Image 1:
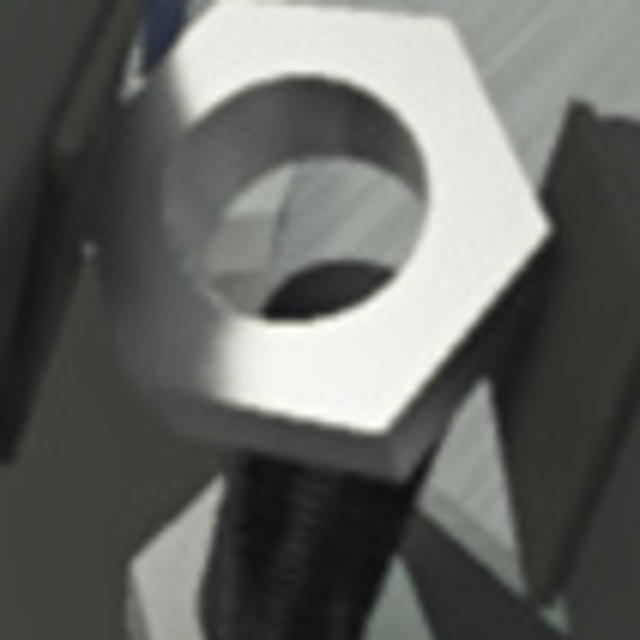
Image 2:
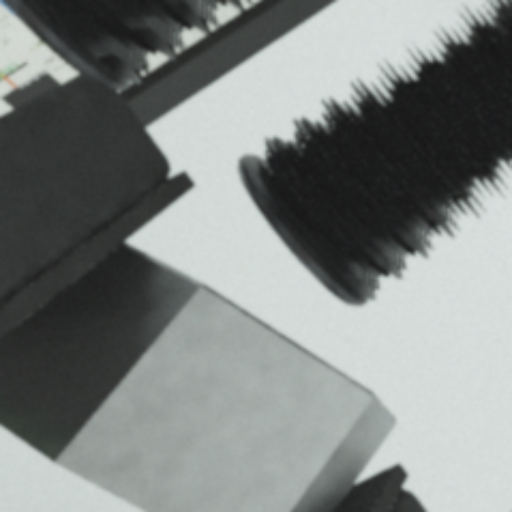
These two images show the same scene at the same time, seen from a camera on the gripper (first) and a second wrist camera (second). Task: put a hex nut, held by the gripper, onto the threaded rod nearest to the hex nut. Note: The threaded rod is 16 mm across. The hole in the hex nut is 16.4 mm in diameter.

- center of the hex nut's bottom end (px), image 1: (324, 269)
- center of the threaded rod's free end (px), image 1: (361, 343)
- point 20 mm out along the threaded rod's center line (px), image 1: (415, 167)
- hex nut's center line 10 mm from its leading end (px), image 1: (302, 215)
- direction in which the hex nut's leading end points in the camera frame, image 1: [0.23, 0.50, 0.83]
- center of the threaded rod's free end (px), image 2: (297, 235)
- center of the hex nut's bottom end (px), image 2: (251, 325)
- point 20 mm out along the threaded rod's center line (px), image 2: (62, 405)
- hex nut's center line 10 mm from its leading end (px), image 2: (159, 440)
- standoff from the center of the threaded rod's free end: 0.7 cm
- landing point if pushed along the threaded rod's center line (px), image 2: (328, 269)
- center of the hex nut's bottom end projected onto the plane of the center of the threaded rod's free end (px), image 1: (310, 325)
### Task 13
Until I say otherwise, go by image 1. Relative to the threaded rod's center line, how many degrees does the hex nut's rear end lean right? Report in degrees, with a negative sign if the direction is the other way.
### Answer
-12
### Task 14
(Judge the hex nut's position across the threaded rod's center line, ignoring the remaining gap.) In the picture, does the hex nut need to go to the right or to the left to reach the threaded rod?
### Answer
It needs to go to the right.
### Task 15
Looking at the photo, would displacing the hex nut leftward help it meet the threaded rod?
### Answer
No
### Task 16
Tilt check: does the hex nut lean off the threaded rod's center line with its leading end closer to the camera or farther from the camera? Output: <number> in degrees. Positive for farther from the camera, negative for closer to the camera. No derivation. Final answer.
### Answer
19
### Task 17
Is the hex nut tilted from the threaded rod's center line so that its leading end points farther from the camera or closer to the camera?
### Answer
farther
